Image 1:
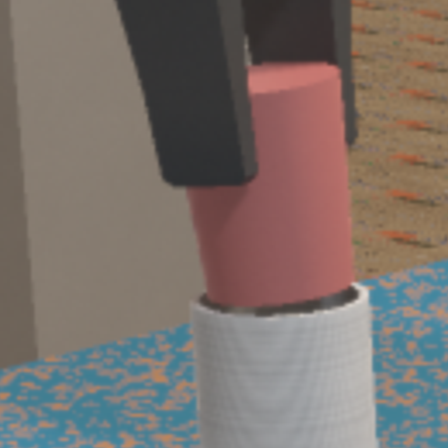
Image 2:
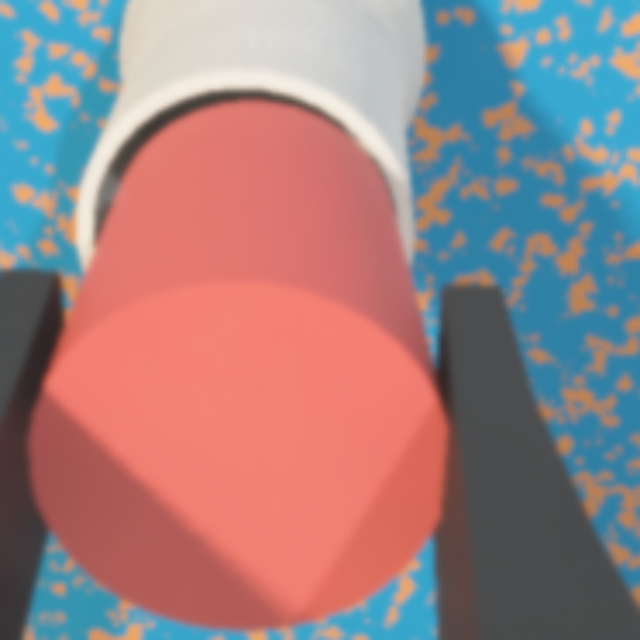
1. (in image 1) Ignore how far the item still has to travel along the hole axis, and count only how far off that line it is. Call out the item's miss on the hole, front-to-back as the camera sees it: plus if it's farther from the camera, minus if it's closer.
-1.3 mm

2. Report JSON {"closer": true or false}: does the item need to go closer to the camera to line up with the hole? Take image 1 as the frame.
{"closer": false}

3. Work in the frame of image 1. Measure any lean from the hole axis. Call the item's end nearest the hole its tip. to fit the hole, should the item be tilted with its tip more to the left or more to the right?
left

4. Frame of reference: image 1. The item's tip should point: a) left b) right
a
